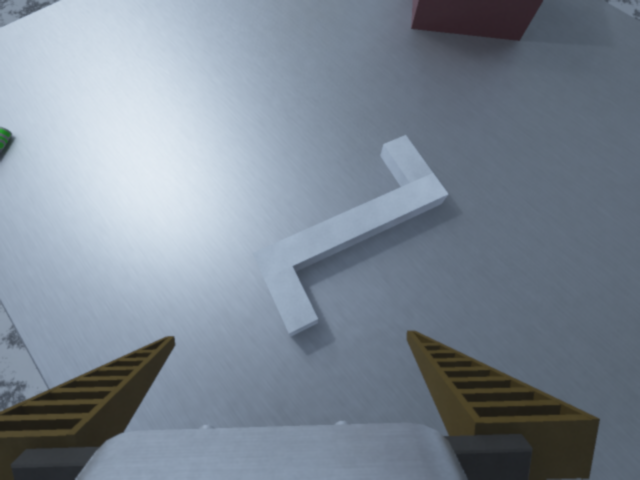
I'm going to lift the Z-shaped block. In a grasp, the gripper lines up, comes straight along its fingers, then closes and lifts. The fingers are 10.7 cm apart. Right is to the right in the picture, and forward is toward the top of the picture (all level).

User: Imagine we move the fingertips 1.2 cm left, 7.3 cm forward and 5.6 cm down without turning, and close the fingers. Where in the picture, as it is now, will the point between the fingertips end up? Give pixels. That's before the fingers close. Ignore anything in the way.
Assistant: [282, 238]

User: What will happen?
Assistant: The fingers miss it, and close on air.

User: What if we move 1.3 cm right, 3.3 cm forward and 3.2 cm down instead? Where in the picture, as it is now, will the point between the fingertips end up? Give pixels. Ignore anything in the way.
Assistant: [319, 286]

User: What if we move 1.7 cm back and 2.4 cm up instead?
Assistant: [286, 375]
